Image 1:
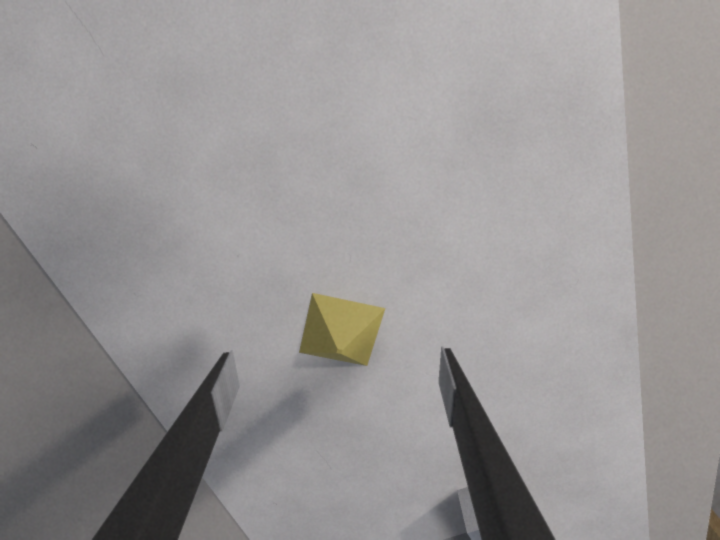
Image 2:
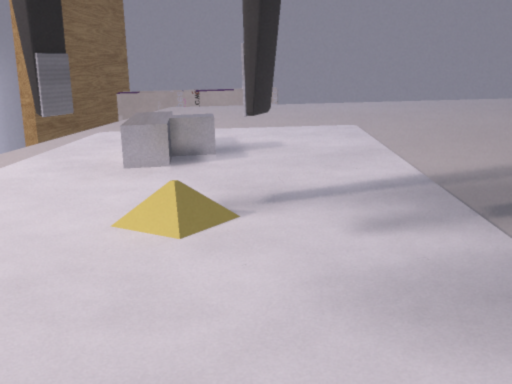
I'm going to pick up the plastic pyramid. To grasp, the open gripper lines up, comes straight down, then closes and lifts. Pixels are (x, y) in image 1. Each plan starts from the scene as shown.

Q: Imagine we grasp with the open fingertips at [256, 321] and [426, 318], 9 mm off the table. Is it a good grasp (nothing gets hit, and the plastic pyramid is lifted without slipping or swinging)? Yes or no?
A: No

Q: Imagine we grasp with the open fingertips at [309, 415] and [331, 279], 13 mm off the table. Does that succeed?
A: No
